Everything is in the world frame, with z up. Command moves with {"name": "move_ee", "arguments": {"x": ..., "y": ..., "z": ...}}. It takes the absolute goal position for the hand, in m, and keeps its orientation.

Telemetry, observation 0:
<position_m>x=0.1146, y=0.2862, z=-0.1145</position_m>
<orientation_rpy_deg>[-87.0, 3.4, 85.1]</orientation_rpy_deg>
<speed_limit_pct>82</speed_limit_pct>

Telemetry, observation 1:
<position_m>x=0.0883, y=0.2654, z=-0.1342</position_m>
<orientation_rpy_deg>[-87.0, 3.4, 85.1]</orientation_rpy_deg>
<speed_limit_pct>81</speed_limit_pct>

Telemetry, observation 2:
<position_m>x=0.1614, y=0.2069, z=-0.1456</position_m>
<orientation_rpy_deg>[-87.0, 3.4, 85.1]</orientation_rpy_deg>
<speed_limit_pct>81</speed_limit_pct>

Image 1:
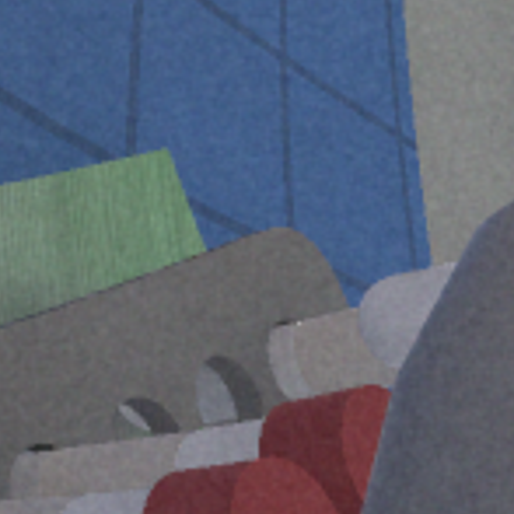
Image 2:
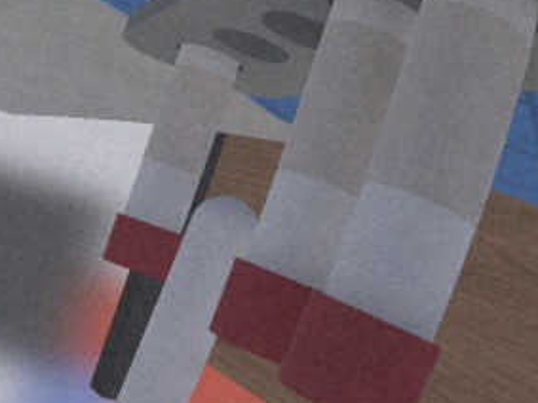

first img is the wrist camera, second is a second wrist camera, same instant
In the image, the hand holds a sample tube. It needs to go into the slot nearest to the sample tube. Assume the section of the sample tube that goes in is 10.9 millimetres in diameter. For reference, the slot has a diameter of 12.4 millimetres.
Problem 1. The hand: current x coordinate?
0.1614
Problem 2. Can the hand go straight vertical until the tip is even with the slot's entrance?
{"name": "move_ee", "arguments": {"x": 0.1614, "y": 0.2069, "z": -0.1701}}
